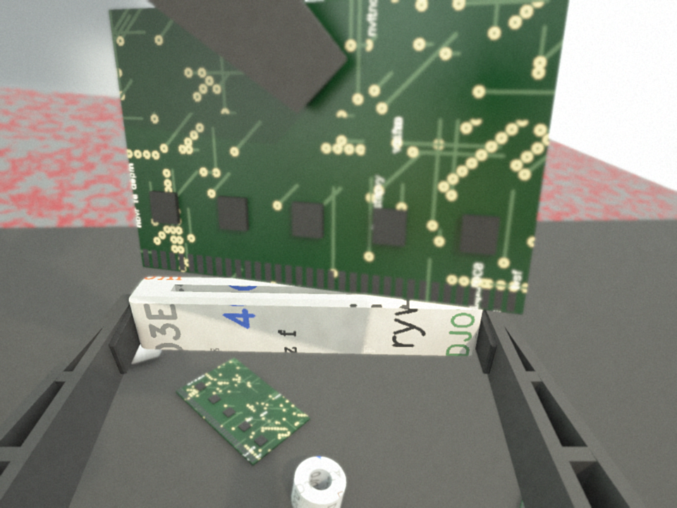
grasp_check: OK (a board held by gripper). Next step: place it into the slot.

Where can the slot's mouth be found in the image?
[314, 290]

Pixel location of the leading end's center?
[313, 287]

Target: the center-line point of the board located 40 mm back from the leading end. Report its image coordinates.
[311, 47]

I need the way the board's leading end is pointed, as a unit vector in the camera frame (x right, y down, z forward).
[-0.01, 0.95, 0.32]

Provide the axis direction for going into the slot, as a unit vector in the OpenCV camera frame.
[0.00, 0.88, 0.48]

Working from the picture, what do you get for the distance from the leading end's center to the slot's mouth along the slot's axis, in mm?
19.4 mm

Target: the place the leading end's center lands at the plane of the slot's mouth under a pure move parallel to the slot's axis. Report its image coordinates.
[315, 368]

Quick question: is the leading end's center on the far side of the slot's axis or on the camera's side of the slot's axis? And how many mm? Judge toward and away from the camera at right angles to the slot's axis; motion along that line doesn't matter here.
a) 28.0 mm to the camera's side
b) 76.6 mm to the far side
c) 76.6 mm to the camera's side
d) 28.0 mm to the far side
a

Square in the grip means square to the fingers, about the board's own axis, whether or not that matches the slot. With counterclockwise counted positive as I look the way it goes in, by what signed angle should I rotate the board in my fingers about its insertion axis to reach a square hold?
18°

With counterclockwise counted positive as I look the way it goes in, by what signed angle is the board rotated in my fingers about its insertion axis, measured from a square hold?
-18°

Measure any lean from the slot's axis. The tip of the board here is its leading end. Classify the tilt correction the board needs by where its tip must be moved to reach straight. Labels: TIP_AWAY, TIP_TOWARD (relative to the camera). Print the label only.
TIP_AWAY

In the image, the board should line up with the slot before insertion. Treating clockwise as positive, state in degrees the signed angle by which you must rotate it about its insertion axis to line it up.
-14°

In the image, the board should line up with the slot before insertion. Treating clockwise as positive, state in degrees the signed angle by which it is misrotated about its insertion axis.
+14°

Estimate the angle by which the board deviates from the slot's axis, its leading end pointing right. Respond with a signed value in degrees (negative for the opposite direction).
-1
